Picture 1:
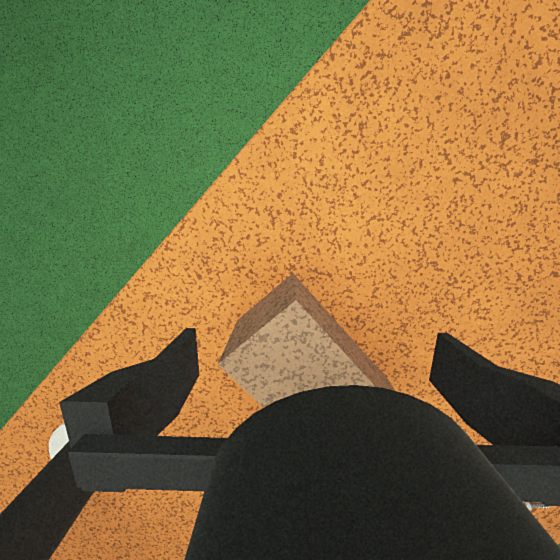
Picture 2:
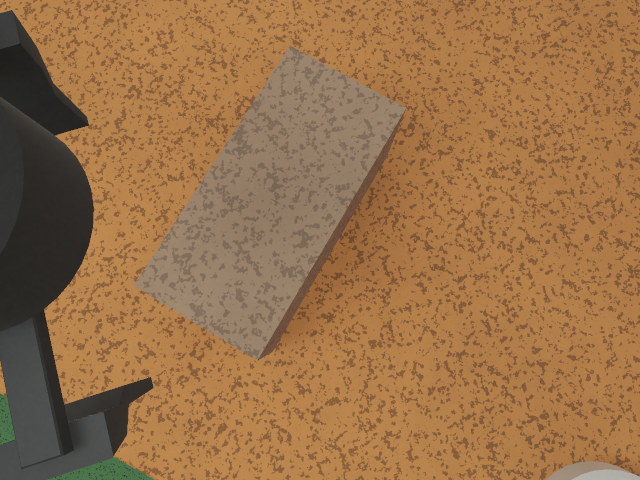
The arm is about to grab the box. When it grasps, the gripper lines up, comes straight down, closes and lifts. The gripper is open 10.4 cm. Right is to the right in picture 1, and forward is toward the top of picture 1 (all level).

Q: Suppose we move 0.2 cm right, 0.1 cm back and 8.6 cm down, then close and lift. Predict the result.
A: It slips out as the fingers close.

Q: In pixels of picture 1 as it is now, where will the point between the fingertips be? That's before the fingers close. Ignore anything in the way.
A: (304, 295)

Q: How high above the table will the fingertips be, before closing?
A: 4.7 cm

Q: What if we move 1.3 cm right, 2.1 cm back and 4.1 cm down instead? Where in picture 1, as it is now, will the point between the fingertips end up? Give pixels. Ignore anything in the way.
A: (327, 349)

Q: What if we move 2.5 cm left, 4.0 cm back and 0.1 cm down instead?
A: (259, 425)

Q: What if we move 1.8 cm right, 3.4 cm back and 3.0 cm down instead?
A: (338, 377)

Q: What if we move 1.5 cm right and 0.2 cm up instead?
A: (348, 357)
